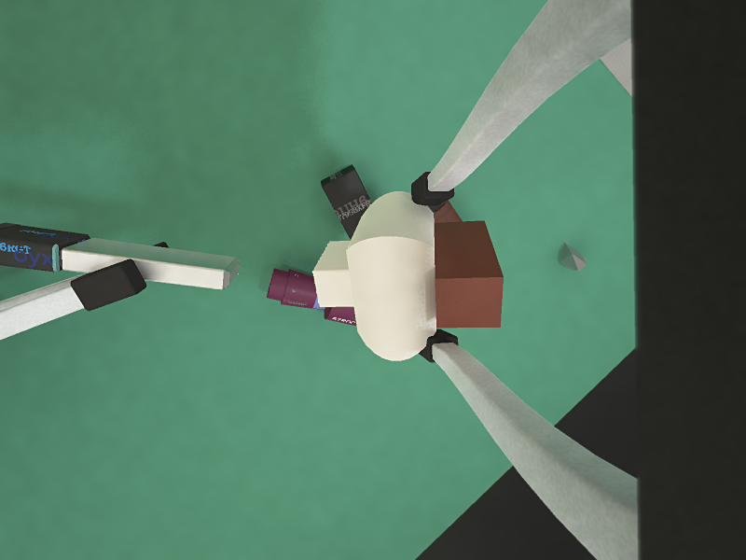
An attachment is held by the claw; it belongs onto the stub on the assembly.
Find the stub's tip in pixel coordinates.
(234,273)
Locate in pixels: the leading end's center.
(324,272)
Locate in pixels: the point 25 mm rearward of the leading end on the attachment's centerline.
(387,270)
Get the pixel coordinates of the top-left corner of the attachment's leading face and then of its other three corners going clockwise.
(329,240), (334,274), (319,308), (312,270)
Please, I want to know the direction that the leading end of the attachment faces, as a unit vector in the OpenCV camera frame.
[-0.99, 0.03, 0.16]
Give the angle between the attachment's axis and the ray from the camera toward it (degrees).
74
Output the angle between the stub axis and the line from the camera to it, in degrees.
79
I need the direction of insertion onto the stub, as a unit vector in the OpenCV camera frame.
[-0.98, -0.13, -0.15]
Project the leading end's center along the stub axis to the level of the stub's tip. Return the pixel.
(236,260)
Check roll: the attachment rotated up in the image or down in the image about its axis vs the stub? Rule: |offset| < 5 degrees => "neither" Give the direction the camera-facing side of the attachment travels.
Down
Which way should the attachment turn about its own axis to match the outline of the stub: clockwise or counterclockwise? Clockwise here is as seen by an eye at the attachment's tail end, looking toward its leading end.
Clockwise
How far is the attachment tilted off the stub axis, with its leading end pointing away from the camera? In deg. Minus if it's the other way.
18
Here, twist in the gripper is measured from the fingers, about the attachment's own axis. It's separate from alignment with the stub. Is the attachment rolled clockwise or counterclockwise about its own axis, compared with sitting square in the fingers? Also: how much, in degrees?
27 degrees counterclockwise
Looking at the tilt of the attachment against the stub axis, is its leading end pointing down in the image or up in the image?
Down
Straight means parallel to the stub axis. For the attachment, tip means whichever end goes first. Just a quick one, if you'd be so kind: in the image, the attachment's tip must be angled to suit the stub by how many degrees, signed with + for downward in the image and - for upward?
-9°
